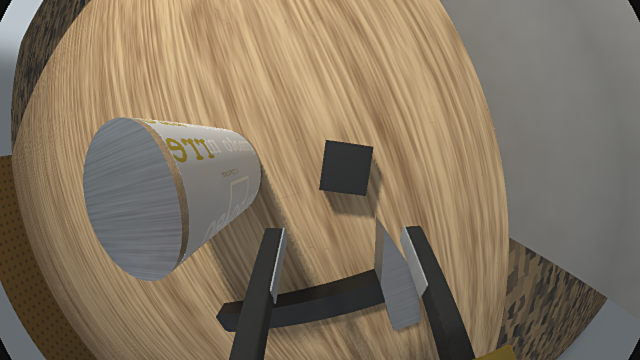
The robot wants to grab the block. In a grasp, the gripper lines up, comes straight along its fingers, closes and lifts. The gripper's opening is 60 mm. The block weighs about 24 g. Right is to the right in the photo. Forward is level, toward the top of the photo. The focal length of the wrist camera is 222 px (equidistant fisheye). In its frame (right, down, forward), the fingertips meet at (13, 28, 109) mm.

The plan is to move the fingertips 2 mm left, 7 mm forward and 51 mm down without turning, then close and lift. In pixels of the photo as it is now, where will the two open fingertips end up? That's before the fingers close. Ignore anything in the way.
(295, 198) and (377, 197)

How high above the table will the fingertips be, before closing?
19 mm

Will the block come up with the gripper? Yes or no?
No

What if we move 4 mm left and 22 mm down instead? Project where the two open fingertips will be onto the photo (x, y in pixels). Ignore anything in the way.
(284, 221) and (383, 220)

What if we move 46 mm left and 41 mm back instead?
(218, 289) and (314, 297)

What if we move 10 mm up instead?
(282, 243) and (407, 240)

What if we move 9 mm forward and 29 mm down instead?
(293, 204) and (388, 203)

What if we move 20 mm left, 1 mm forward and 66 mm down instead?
(275, 201) and (350, 201)

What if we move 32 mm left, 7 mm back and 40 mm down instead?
(251, 220) and (336, 221)

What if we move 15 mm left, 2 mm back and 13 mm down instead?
(264, 227) and (368, 228)
